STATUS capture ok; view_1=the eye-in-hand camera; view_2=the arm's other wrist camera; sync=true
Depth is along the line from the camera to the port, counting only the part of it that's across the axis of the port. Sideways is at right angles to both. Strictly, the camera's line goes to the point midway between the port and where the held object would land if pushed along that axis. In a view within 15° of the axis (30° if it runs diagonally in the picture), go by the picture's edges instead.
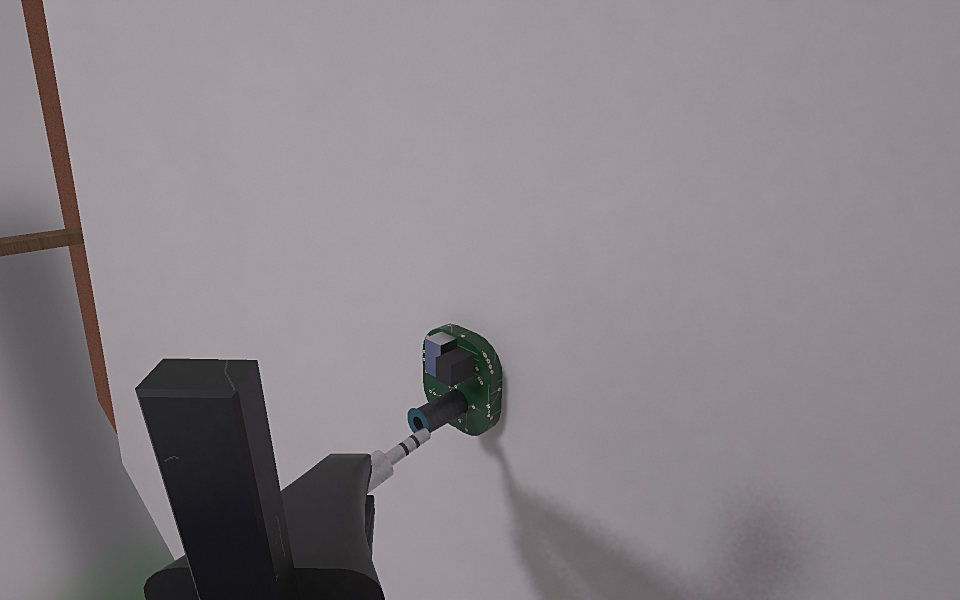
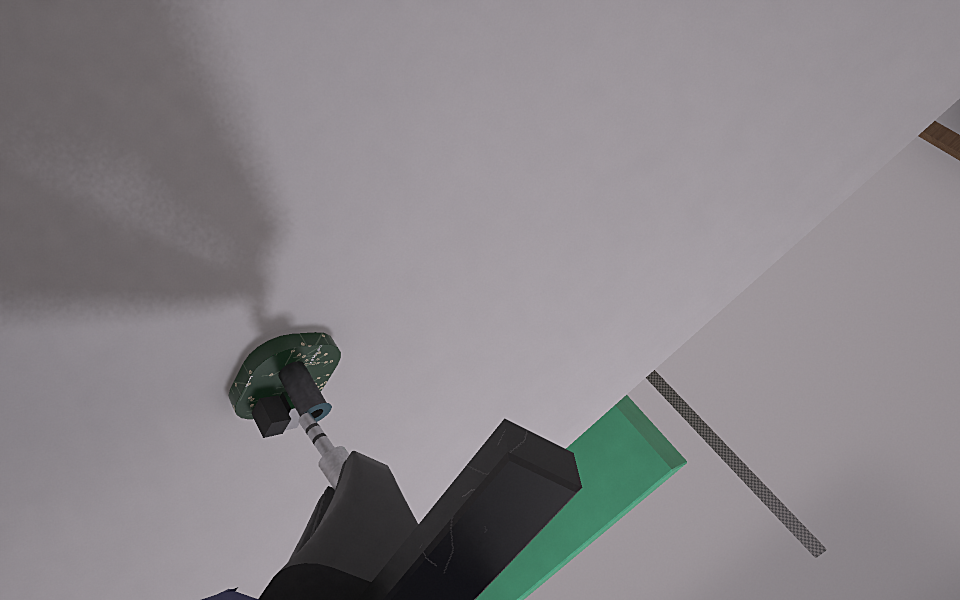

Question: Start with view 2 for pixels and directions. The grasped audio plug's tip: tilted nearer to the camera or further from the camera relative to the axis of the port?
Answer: further

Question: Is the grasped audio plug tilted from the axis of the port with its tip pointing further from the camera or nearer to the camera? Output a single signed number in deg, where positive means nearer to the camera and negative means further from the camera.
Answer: -6

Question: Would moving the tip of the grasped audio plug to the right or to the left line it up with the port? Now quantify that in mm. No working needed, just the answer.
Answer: 2.8 mm right

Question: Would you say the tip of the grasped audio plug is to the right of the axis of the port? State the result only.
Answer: no

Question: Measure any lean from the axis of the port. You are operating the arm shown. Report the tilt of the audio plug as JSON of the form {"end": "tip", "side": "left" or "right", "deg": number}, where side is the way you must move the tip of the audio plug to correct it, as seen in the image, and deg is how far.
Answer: {"end": "tip", "side": "right", "deg": 5}

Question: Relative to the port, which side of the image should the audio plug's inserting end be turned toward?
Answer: Right

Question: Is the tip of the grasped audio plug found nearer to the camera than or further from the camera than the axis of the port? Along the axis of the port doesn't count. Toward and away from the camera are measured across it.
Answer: nearer

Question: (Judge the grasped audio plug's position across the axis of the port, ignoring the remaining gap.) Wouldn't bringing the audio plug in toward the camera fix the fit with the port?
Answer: No
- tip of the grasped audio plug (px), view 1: (427, 432)
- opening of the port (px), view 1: (418, 423)
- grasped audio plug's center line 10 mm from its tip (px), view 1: (397, 453)
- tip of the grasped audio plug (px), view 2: (303, 416)
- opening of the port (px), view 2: (315, 414)
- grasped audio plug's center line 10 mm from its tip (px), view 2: (323, 445)
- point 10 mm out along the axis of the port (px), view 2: (333, 445)
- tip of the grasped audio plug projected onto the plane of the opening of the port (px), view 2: (303, 415)
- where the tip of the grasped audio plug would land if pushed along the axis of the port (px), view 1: (428, 431)
